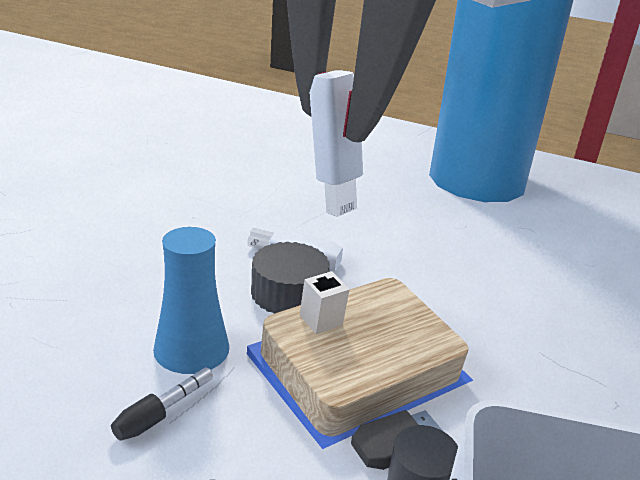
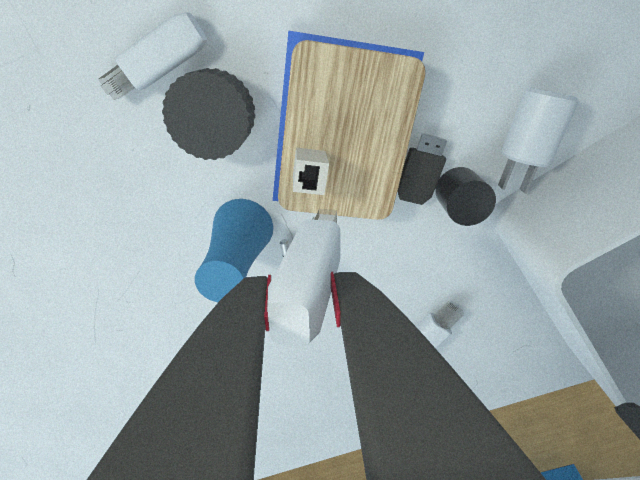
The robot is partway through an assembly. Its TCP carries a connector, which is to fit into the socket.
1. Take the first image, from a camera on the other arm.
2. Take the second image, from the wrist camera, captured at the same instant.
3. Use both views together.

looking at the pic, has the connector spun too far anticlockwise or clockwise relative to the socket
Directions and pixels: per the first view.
anticlockwise
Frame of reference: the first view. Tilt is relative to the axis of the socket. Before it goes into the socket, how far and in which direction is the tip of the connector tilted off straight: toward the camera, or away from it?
9° toward the camera
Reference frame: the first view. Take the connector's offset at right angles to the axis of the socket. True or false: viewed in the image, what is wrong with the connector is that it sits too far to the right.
True
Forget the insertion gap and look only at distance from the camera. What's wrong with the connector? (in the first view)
Too close to the camera.
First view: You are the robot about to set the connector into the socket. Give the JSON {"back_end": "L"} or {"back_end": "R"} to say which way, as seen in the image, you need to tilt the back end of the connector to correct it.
{"back_end": "R"}
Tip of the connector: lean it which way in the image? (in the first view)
Left
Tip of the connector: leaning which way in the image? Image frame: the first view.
Right
